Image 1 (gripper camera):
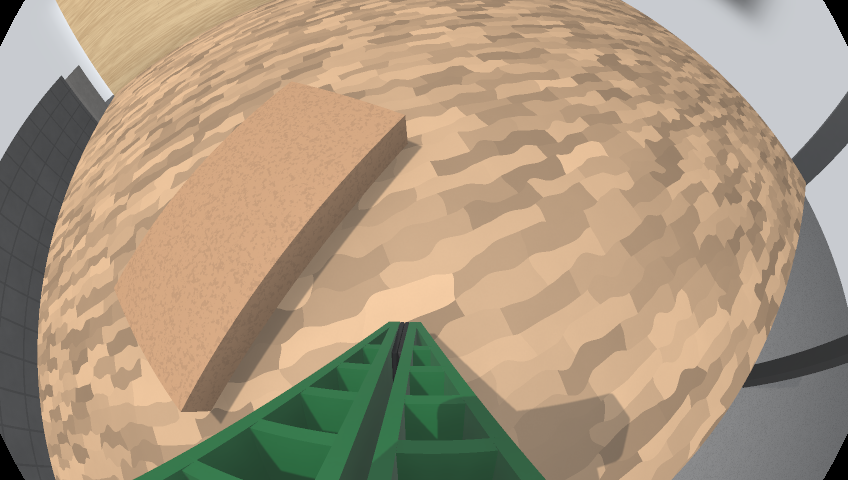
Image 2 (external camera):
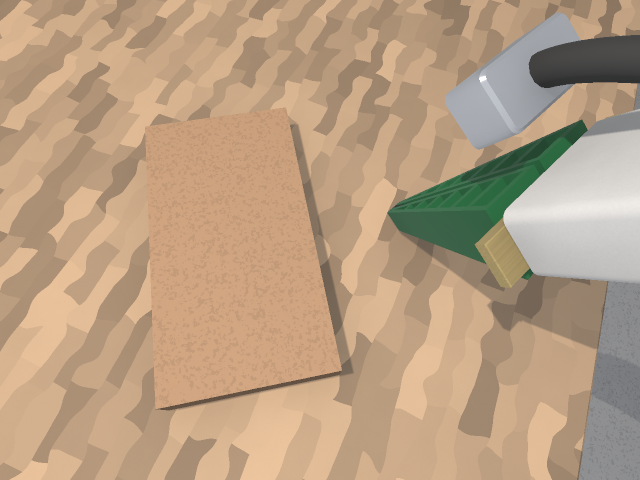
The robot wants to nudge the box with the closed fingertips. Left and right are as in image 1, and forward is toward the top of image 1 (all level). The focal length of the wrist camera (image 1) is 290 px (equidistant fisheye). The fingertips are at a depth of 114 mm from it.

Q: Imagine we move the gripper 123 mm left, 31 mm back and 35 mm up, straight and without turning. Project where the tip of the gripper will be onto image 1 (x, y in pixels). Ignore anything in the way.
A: [126, 363]

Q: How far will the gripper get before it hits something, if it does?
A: All the way

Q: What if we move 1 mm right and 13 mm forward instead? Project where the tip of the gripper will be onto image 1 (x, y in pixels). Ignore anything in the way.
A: [409, 309]

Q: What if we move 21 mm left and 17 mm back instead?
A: [353, 377]

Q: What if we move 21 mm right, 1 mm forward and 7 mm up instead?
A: [457, 334]
